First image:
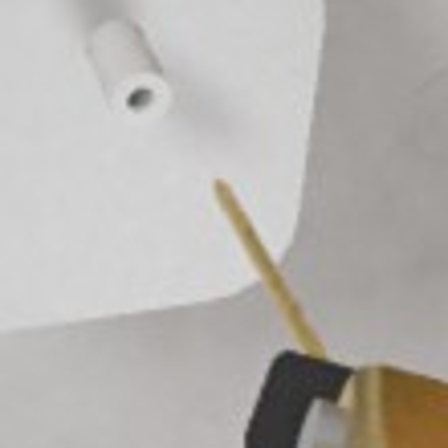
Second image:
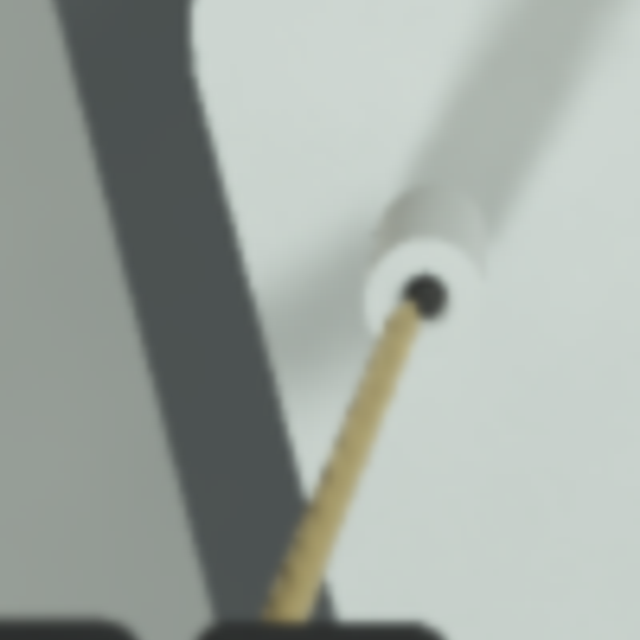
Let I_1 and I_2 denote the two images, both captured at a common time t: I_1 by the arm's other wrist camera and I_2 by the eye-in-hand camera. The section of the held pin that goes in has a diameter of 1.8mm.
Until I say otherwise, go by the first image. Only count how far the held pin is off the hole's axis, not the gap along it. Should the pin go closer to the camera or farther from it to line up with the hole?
Closer
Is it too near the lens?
No
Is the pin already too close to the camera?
No
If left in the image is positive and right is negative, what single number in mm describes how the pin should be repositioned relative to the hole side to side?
+3 mm
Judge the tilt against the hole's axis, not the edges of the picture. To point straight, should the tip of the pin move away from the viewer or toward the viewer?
toward
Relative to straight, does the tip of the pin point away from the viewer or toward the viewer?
away
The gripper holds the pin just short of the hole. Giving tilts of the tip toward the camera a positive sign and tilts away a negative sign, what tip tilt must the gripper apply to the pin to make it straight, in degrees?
+8°
